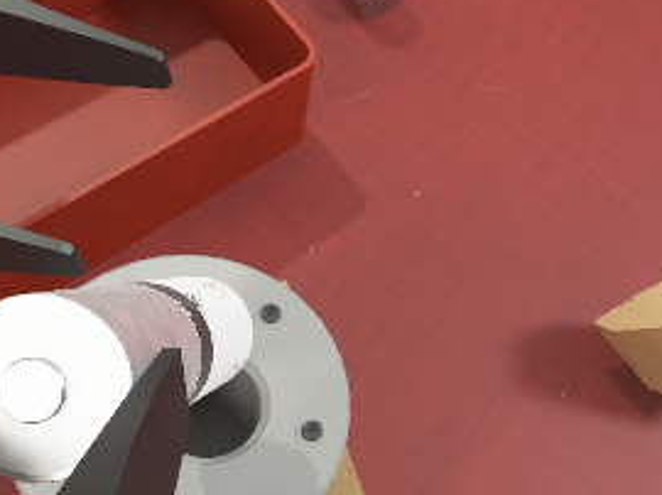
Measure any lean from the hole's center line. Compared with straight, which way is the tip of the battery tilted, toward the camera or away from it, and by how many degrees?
Away from the camera, 25°
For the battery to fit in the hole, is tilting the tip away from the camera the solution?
No
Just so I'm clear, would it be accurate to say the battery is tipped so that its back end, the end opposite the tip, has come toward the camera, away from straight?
Yes
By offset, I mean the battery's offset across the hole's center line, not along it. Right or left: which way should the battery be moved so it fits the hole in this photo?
right
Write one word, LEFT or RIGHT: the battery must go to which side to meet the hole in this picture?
RIGHT
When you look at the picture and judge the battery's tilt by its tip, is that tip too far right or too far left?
The tip is too far right.
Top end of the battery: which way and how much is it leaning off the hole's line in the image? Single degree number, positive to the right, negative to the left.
-14°
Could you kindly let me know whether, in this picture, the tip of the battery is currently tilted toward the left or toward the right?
The tip is tilted toward the right.
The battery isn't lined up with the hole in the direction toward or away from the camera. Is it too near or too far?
Too far
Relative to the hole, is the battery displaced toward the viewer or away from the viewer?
Away from the viewer
